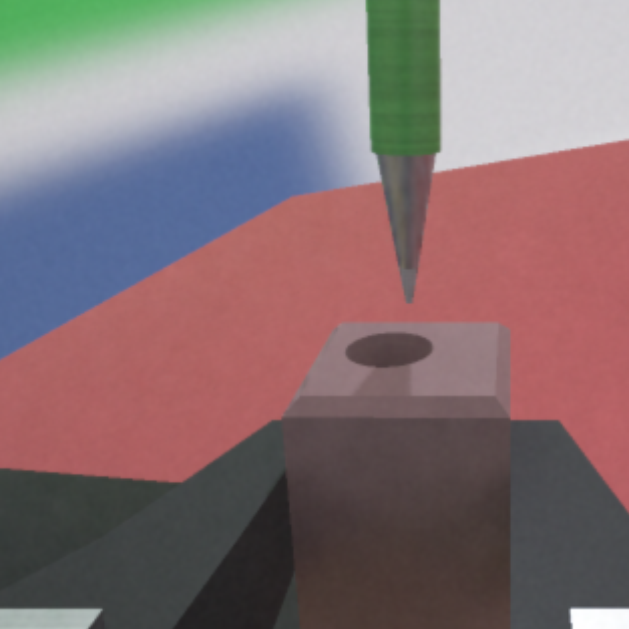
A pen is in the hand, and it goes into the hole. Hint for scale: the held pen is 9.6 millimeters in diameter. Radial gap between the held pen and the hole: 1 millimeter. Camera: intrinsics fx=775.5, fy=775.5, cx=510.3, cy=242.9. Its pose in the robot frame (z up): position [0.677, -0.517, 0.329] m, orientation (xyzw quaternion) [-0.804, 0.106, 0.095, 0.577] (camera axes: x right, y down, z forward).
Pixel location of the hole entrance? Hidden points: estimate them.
(389, 349)
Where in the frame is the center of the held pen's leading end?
(409, 302)
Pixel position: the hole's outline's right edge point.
(433, 346)
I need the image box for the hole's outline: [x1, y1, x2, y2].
[345, 332, 433, 367]
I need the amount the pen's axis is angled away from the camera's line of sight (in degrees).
71°
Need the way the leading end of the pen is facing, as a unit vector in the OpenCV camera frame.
[-0.01, 0.97, 0.25]
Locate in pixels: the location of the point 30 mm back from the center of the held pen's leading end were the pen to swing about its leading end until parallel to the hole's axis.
(401, 89)
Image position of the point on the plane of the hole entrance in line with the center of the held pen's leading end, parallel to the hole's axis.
(410, 323)
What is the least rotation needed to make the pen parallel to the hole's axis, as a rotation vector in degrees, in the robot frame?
[1, -1, 0]
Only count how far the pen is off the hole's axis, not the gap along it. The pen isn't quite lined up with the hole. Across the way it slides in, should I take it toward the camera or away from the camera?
toward
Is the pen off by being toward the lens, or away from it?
Away from the lens, 9 mm.
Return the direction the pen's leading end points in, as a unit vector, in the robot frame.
[-0.29, -0.06, -0.95]
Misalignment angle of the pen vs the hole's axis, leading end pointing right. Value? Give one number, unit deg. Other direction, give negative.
-1
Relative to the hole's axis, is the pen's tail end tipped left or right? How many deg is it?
right, 1°
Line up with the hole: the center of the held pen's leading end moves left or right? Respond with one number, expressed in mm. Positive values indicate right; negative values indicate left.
-3
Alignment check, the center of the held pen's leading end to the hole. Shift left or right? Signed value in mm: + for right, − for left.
-3
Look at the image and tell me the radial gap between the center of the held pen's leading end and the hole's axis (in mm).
9 mm
